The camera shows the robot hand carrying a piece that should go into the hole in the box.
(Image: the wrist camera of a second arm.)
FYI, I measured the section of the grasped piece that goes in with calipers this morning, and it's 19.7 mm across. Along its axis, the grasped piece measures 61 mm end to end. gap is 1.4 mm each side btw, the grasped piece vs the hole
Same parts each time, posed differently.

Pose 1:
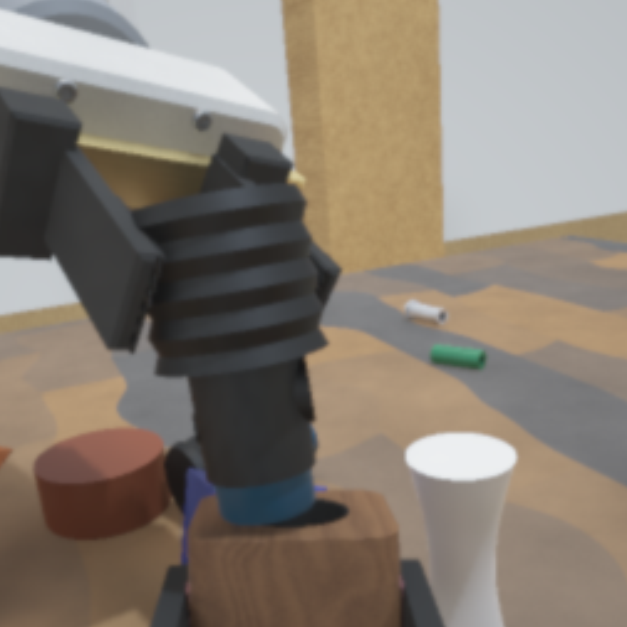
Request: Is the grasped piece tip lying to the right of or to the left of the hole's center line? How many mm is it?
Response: left, 5.4 mm
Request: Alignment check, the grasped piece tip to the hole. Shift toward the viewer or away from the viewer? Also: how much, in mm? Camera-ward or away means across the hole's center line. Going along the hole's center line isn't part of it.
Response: away, 7.9 mm
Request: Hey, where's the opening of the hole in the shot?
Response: (294, 511)
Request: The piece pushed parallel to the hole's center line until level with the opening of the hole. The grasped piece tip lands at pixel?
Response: (268, 522)
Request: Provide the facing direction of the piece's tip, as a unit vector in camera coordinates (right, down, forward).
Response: [0.17, 0.97, 0.18]

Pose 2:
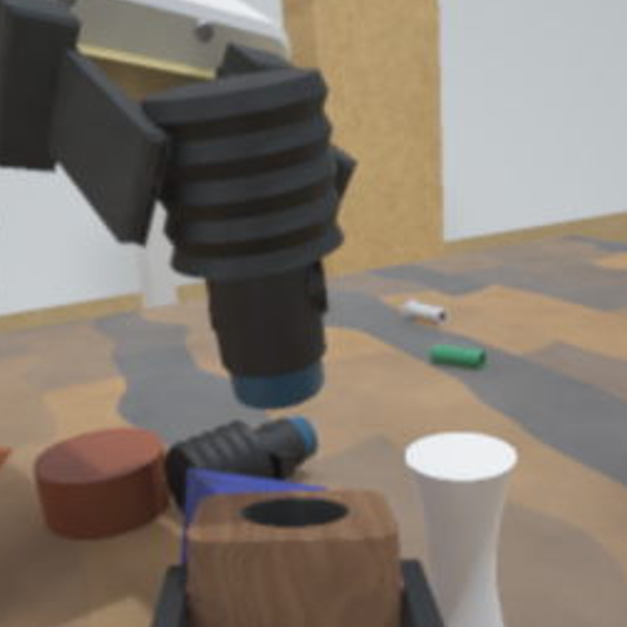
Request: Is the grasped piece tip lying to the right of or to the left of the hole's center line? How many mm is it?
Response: left, 2.4 mm
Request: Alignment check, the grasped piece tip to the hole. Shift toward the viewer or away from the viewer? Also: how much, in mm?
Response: toward, 3.3 mm
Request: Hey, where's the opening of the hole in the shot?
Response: (294, 511)
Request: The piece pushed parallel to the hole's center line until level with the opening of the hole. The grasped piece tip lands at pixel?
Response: (283, 507)
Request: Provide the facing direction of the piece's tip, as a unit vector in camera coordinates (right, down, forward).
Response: [0.15, 0.88, 0.45]

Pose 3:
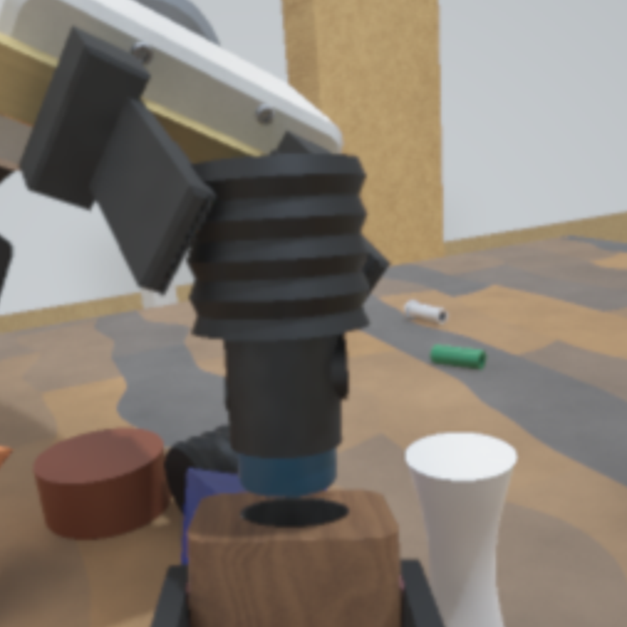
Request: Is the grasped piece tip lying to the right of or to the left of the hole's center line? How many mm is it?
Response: left, 1.2 mm
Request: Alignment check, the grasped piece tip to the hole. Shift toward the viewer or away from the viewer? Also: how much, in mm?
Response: away, 8.4 mm
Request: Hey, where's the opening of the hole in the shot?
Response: (294, 511)
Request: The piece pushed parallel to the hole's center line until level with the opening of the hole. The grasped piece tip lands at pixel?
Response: (289, 523)
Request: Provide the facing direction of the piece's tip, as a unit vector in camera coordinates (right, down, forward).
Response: [0.05, 0.98, 0.20]

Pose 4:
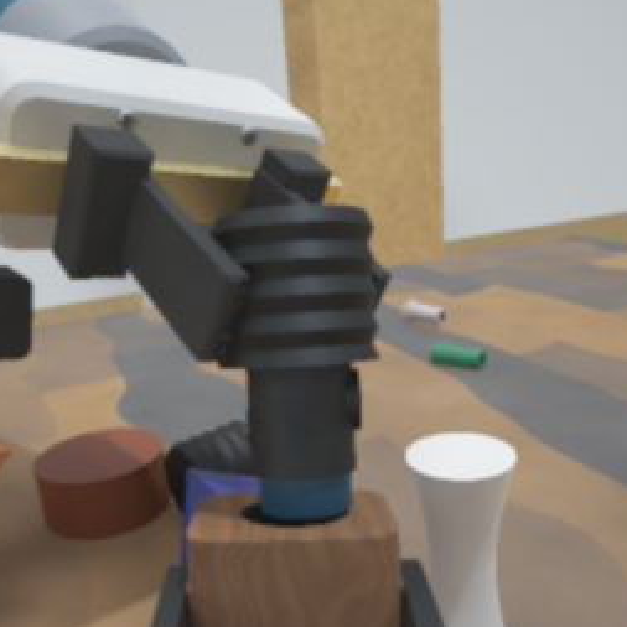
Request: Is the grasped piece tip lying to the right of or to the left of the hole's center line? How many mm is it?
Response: right, 2.5 mm
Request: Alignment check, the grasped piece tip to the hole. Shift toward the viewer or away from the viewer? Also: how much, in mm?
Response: toward, 0.5 mm
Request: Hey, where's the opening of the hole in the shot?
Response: (294, 511)
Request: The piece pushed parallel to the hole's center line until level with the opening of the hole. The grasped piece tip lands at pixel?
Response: (306, 510)
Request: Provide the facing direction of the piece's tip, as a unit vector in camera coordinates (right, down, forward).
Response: [0.06, 1.00, 0.07]

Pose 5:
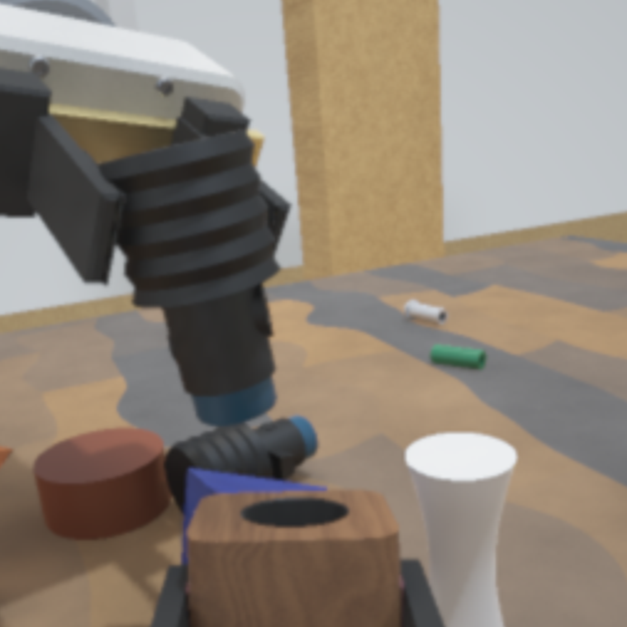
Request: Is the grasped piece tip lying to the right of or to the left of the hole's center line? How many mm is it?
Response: left, 12.0 mm
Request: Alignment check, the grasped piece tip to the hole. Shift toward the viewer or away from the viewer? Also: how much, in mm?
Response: toward, 21.0 mm
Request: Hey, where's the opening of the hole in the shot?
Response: (294, 511)
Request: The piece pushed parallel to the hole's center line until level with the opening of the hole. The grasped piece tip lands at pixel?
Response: (240, 488)
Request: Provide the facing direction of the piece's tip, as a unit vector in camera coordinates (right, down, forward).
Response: [0.21, 0.92, 0.33]

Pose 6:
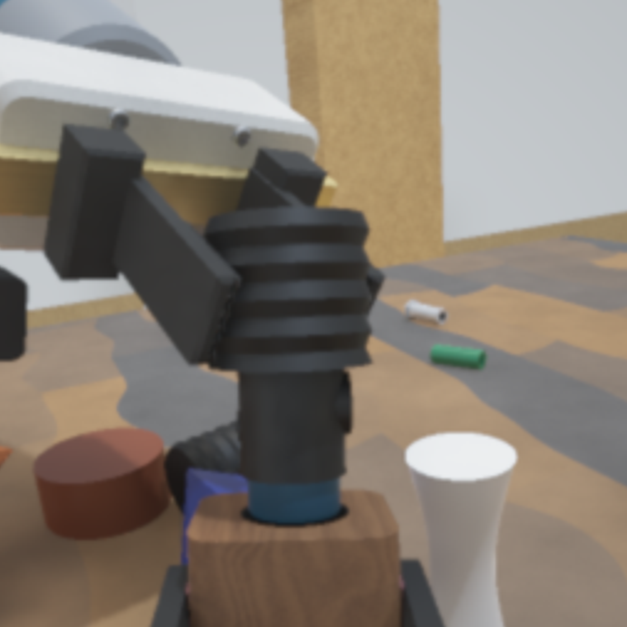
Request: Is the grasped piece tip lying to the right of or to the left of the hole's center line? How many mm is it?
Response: 0.0 mm
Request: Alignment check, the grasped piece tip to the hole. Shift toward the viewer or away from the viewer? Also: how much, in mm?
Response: 0.0 mm
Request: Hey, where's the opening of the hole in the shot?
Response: (294, 511)
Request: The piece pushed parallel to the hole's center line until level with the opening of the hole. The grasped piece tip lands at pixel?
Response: (294, 511)
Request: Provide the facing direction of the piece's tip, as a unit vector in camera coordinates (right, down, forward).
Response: [0.03, 0.99, 0.10]

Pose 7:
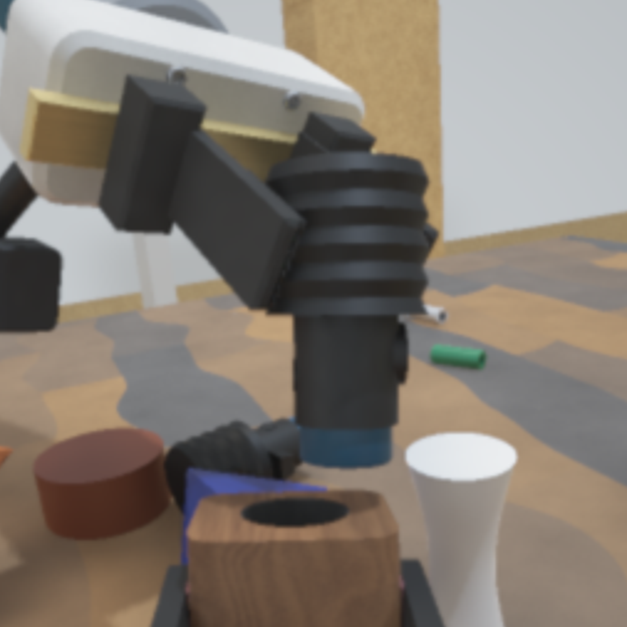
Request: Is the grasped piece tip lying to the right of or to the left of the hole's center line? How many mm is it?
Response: right, 11.1 mm
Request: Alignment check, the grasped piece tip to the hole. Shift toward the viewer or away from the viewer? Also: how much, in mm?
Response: toward, 3.3 mm
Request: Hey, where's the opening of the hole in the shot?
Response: (294, 511)
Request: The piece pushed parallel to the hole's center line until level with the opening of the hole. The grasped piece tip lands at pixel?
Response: (347, 506)
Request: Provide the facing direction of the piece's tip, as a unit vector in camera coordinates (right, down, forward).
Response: [0.01, 1.00, 0.09]

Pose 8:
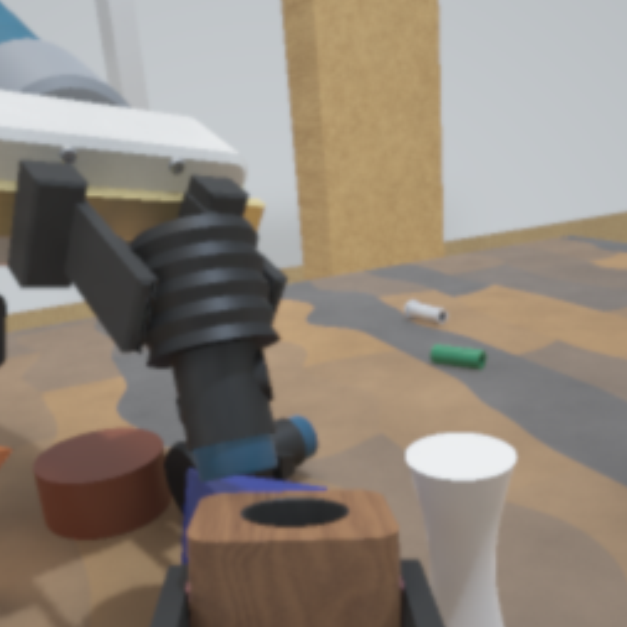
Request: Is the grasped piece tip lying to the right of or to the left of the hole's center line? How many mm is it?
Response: left, 12.3 mm
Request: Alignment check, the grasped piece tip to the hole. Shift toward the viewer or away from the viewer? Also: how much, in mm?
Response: toward, 25.0 mm
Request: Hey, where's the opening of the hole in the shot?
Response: (294, 511)
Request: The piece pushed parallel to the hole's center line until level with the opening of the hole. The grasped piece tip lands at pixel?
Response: (239, 484)
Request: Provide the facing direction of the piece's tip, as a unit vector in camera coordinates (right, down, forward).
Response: [0.21, 0.97, -0.10]
